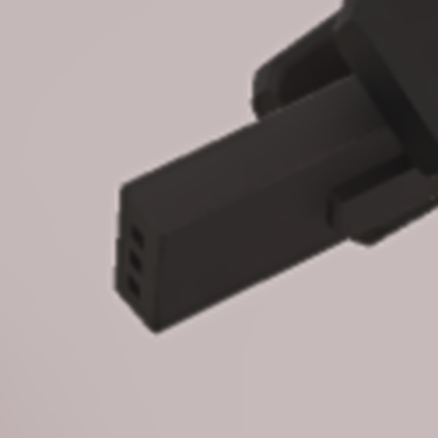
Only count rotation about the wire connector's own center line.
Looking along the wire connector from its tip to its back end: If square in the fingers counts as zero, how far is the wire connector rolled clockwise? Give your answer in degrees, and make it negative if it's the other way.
-29
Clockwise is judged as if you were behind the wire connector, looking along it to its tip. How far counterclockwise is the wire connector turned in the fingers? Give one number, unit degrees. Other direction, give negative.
-29
